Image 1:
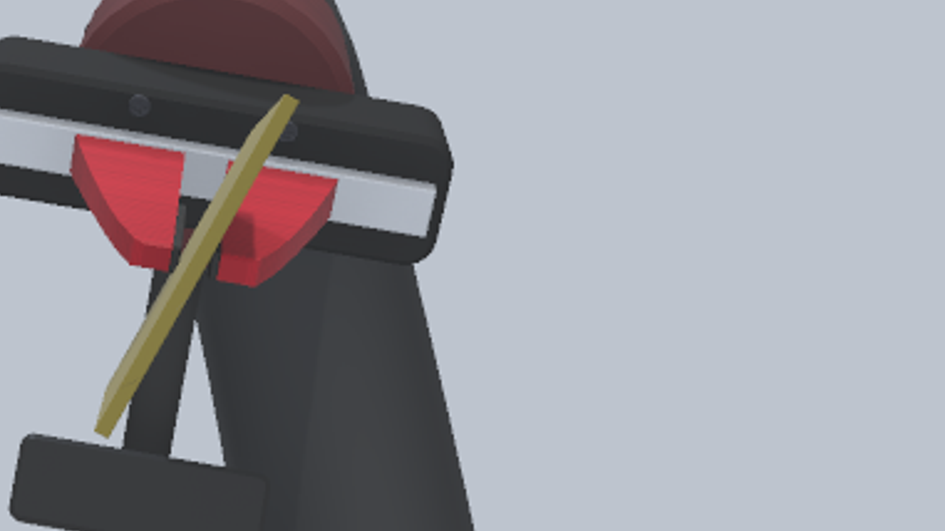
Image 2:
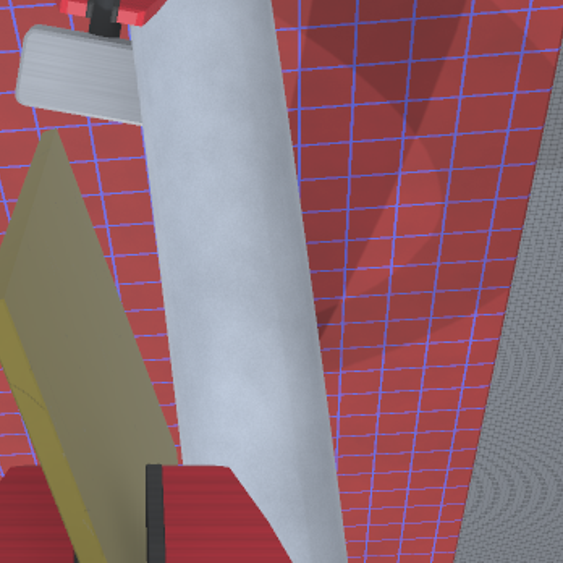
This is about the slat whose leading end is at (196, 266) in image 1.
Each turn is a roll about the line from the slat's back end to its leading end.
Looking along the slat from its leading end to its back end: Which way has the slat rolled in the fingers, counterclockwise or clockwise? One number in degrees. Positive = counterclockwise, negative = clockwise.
-20

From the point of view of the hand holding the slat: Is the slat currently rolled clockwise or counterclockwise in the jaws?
Counterclockwise

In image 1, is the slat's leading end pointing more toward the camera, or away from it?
Toward

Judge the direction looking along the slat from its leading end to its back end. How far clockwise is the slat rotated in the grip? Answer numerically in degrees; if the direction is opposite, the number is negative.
20
